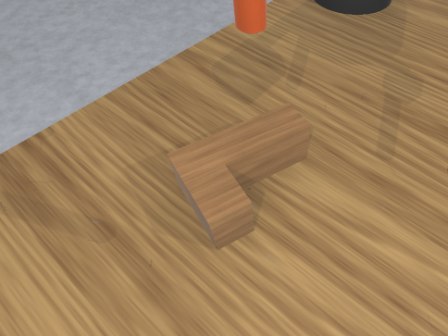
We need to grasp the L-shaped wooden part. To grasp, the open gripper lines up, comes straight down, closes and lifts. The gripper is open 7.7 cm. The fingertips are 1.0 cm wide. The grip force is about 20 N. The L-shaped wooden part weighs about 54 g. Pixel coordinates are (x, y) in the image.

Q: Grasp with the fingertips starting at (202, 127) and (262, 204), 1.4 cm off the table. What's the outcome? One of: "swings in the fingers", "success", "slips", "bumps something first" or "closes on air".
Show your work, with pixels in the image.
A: Way in: clear.
The fingers overlap it by 1.7 cm from their tips.
Width at the pads: 2.4 cm
Once gripped, the pads press on it head-on.
Weight: about 54 g
Center of mass: (237, 168), 0.7 cm horizontally from the middle of where it's gripped
The pads can hold that.
Answer: success
